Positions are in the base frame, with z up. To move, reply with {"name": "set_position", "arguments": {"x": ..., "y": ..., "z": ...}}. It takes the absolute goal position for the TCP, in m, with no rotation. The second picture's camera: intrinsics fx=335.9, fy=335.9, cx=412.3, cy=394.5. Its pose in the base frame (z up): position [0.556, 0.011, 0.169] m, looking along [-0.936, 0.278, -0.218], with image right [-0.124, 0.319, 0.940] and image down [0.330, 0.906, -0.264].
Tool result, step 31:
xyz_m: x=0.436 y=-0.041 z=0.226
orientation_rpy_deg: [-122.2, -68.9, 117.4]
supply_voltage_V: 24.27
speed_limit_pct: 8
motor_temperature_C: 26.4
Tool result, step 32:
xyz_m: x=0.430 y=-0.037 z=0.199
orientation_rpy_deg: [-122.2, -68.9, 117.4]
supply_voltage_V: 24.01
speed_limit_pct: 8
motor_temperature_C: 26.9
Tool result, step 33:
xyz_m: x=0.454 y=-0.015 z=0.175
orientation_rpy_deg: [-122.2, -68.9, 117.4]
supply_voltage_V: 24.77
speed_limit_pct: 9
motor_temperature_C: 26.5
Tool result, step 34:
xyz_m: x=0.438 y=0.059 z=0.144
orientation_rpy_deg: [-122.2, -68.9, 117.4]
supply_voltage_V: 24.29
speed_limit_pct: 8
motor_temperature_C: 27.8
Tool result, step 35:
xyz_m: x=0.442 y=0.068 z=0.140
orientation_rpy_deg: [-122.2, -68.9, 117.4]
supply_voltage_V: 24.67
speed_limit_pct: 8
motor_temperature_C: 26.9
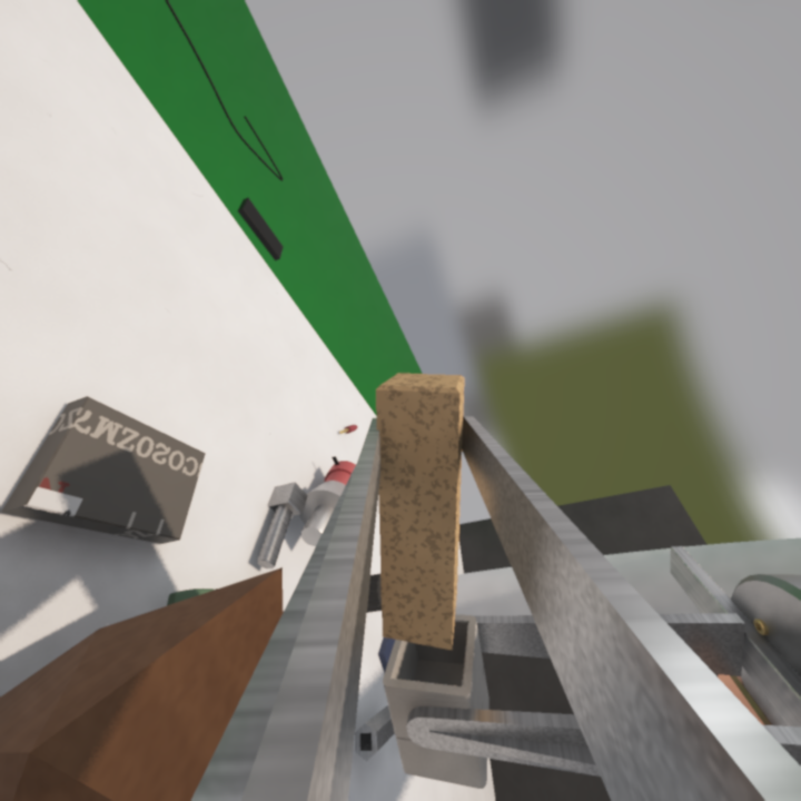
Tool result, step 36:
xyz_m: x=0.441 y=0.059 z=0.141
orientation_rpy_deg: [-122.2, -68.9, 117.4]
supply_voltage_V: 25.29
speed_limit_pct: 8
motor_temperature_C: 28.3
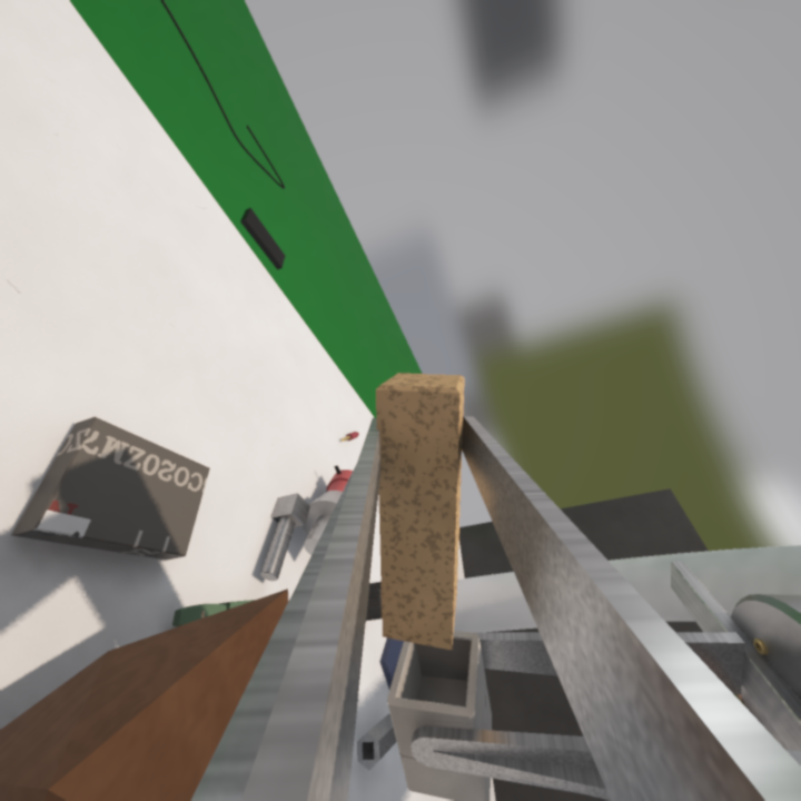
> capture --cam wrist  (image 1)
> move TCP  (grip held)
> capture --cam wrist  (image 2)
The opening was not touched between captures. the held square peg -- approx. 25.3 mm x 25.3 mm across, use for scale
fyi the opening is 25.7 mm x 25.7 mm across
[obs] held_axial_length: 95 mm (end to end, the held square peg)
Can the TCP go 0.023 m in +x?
{"name": "set_position", "arguments": {"x": 0.464, "y": 0.059, "z": 0.141}}
